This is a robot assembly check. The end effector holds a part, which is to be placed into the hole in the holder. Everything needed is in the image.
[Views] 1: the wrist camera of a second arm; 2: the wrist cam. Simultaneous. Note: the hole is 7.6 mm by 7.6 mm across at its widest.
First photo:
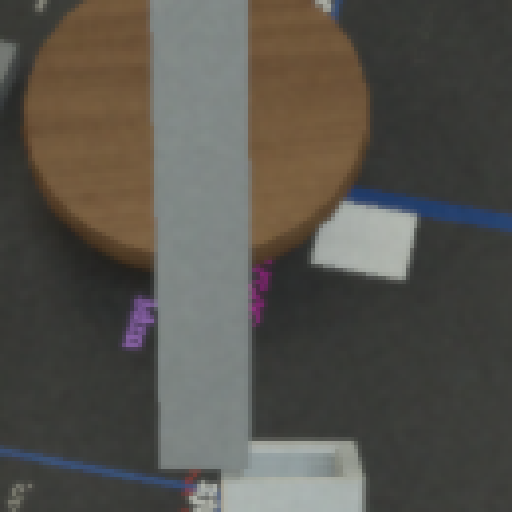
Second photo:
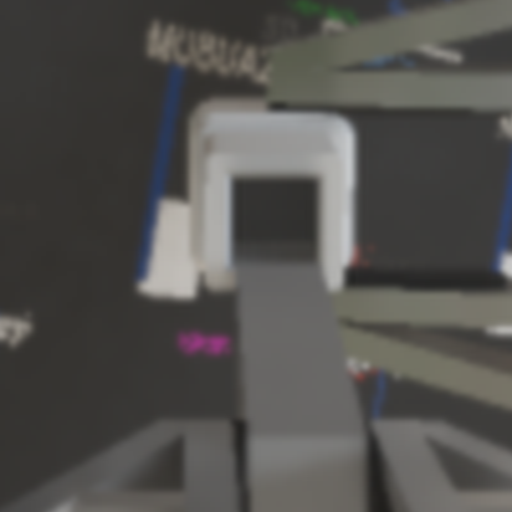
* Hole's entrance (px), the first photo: (290, 461)
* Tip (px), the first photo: (205, 455)
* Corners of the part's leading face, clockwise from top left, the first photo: (162, 442), (249, 442), (250, 467), (159, 468)
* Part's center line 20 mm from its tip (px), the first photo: (202, 216)
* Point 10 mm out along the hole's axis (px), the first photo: (290, 345)
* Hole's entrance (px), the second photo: (275, 222)
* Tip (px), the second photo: (278, 306)
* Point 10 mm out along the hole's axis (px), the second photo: (278, 243)
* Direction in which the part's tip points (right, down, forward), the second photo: [-0.01, -0.23, 0.97]
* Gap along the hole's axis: 0.7 mm
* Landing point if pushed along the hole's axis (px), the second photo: (278, 304)
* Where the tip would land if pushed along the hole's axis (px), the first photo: (205, 463)
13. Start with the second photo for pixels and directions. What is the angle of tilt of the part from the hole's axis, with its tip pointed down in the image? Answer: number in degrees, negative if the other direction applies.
0
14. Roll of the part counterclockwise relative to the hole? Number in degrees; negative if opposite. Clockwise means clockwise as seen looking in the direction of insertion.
0
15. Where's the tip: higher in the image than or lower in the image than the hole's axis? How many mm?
7.1 mm lower
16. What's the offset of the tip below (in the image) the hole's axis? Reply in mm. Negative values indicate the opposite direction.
7.1
